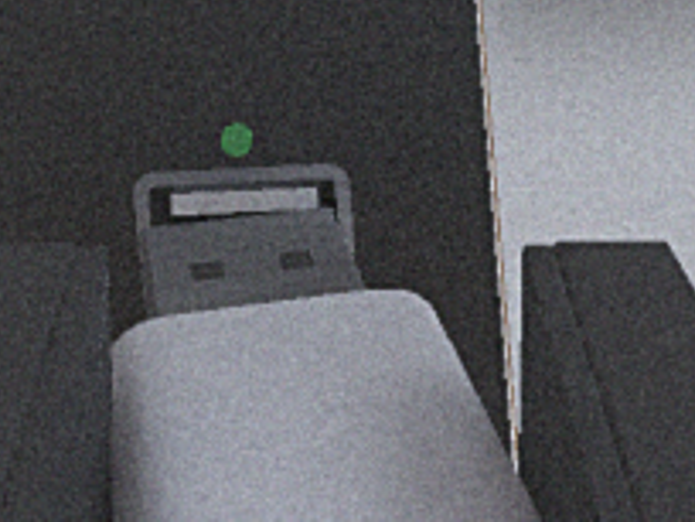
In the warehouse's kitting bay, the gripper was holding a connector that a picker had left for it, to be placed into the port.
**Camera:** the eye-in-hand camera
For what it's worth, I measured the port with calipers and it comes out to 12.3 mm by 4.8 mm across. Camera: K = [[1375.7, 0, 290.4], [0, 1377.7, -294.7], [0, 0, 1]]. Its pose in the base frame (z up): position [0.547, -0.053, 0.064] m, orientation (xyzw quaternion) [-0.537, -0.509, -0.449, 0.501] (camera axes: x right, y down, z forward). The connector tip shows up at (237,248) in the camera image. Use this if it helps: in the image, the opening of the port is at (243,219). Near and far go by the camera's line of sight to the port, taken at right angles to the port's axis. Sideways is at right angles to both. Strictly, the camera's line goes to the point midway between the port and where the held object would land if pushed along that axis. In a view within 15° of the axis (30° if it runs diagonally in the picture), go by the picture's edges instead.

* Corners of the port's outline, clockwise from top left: (147,186), (335,177), (340,253), (152,261)
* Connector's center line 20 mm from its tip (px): (303,470)
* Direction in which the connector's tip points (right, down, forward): [-0.20, -0.15, 0.97]
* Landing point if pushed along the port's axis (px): (243,230)

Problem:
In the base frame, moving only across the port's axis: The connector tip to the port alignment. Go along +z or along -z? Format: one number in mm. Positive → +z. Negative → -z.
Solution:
0

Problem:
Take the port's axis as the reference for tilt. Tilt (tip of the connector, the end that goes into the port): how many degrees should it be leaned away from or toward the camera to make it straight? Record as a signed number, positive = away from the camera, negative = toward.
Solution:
4°

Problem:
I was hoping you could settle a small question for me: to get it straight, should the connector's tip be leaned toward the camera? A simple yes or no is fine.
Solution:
No

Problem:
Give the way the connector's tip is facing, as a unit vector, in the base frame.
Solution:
[-0.20, 0.94, -0.28]

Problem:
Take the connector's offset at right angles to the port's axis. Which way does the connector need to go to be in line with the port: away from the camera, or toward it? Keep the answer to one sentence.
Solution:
It needs to go toward the camera.

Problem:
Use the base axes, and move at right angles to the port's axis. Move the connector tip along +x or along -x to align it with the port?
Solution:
-x

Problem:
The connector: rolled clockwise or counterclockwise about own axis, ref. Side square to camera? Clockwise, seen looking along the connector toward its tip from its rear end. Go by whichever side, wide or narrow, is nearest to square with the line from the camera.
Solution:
Clockwise

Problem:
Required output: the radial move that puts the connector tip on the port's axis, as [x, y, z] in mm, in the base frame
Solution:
[-0.7, 0.0, 0.0]
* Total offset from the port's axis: 1 mm
